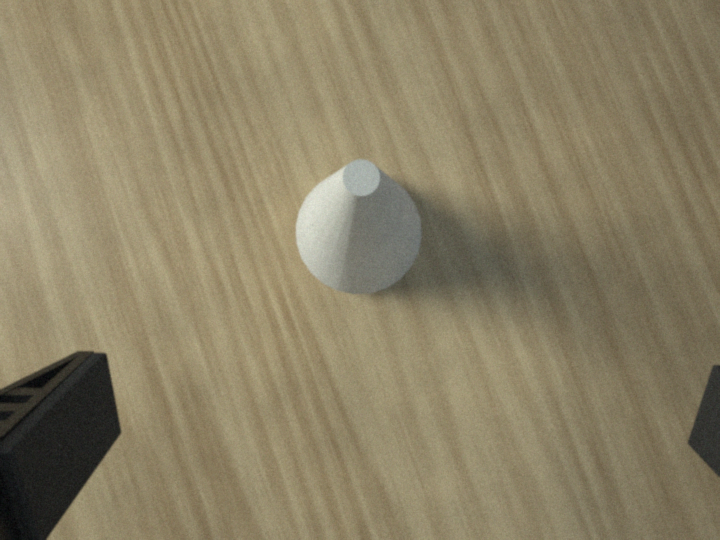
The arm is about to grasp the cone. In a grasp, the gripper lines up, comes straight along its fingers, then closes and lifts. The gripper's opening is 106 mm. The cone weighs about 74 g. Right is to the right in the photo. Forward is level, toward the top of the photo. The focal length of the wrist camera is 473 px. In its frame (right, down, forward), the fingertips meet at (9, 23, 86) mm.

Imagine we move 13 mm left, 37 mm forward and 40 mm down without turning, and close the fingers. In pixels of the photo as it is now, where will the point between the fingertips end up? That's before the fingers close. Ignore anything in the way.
(343, 231)

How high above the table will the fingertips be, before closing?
78 mm

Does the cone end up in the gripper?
No.

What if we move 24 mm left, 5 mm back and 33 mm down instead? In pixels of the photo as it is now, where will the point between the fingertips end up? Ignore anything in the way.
(297, 393)

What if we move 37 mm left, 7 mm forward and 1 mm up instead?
(202, 361)

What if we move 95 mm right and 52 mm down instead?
(713, 364)

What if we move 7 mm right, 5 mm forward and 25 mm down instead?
(426, 357)

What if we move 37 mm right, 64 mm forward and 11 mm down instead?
(569, 86)

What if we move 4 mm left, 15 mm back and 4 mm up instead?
(385, 491)
